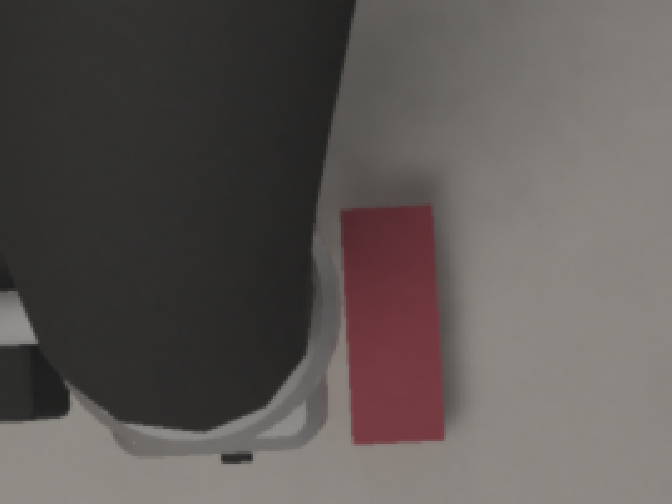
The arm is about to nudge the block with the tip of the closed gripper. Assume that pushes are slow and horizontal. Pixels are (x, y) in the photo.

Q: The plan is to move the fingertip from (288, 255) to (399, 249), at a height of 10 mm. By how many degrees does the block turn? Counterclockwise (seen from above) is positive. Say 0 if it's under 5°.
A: -24
